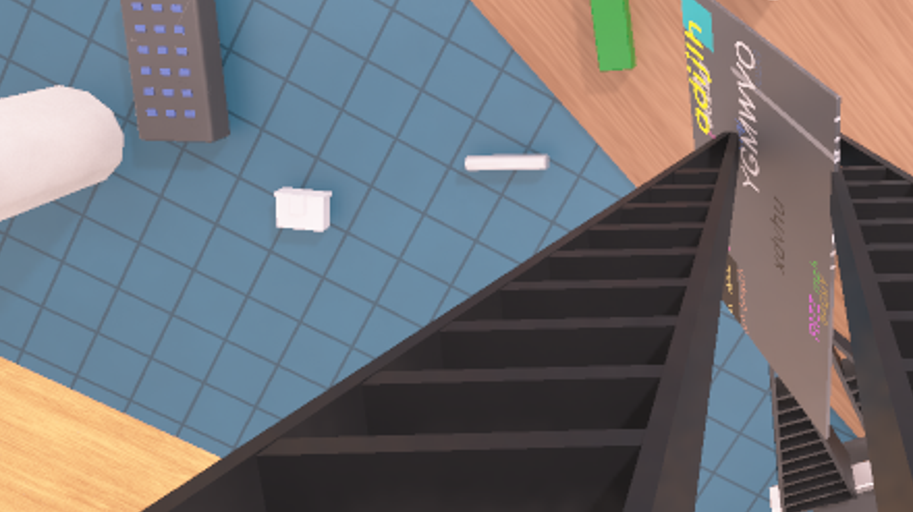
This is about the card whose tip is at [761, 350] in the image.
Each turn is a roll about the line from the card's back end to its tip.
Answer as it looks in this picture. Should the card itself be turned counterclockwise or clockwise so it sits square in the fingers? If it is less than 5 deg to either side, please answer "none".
Clockwise

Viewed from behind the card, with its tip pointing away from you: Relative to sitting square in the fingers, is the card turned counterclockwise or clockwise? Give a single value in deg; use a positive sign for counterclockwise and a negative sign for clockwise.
+32
